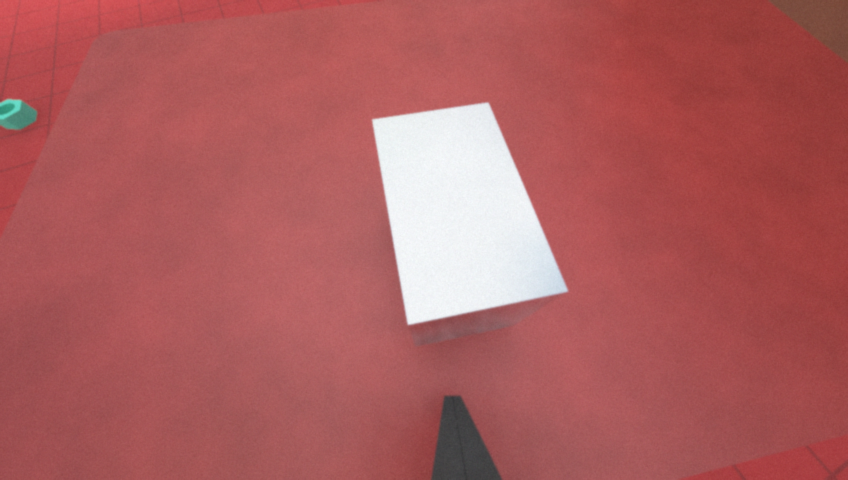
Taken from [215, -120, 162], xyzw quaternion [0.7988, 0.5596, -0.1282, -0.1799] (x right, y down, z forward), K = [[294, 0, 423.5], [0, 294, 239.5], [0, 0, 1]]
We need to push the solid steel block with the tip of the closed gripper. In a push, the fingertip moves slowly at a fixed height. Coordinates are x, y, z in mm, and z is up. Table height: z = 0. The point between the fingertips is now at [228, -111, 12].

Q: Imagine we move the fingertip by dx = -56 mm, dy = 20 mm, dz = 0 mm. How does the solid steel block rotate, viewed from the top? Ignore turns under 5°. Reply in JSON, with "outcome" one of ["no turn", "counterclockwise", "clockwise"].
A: {"outcome": "no turn"}

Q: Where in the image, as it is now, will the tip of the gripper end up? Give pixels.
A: [447, 274]

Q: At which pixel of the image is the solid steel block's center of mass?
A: [449, 232]

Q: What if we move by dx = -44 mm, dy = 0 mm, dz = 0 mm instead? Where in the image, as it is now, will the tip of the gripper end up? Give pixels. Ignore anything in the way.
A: [419, 309]

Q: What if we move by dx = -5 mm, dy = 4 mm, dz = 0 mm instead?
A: [456, 386]
